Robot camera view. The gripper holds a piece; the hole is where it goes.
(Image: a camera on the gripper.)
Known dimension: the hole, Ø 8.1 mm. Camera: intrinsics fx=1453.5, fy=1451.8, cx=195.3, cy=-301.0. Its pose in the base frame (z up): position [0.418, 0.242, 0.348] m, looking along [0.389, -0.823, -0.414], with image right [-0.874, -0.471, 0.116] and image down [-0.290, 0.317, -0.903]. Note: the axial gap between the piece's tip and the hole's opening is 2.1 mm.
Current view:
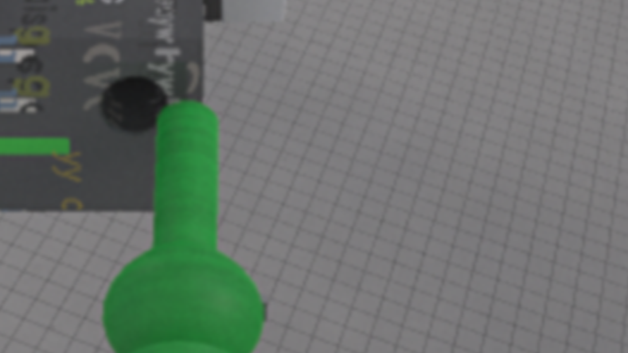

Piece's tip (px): (188, 119)
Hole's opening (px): (134, 106)
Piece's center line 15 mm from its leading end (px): (185, 234)
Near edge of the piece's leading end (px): (188, 100)
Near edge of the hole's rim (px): (135, 77)
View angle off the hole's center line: 37°
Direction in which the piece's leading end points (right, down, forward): [0.02, -0.61, 0.79]
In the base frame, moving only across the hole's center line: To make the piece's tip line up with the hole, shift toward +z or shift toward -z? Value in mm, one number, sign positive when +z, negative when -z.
-0.5
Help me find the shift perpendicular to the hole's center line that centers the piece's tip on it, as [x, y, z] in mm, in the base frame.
[5.5, 3.0, -0.5]
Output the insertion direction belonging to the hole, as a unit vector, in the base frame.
[0.48, -0.88, -0.06]
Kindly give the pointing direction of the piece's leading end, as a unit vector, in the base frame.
[0.47, -0.85, 0.22]
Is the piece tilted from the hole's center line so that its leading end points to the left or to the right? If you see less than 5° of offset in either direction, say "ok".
ok
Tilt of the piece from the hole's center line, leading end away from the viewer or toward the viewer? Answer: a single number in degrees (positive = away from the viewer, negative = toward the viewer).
-16
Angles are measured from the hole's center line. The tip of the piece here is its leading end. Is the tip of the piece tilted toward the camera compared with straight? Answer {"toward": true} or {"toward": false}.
{"toward": true}
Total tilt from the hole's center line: 16°
